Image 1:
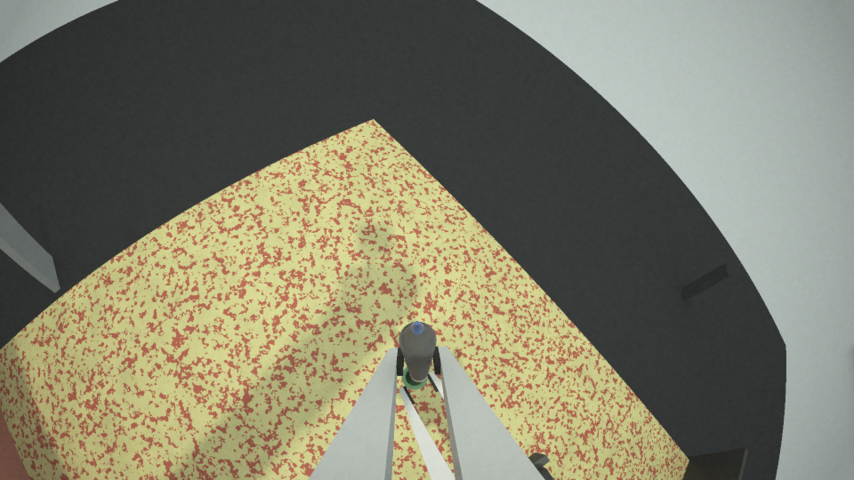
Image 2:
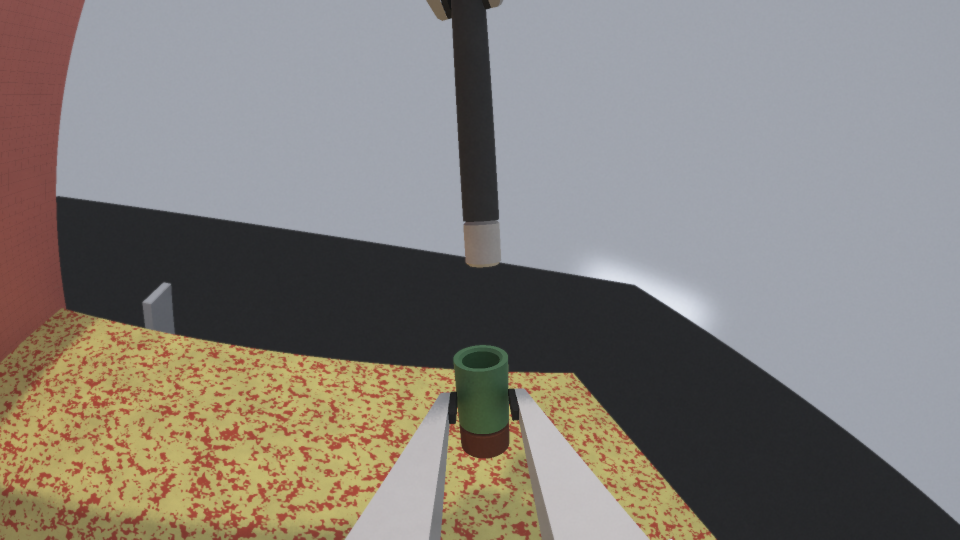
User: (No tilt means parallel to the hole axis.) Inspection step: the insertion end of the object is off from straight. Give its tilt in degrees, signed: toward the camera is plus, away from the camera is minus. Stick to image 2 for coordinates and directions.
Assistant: 5°
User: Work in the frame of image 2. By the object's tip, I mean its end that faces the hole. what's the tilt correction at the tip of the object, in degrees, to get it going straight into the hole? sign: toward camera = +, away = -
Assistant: -5°
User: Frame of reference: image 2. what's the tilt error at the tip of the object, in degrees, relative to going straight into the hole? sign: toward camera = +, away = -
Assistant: +5°
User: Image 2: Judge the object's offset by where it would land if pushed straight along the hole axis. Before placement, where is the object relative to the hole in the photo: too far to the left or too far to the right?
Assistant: It's too far to the right.
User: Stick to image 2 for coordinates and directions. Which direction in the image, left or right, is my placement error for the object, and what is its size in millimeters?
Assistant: Right, 2.3 mm
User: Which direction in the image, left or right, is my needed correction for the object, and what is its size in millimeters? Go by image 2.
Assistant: Left, 2.3 mm
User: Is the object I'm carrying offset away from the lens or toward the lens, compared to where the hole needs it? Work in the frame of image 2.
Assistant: It's offset away from the lens.
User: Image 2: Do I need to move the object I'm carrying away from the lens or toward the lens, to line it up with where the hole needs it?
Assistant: I need to move it toward the lens.
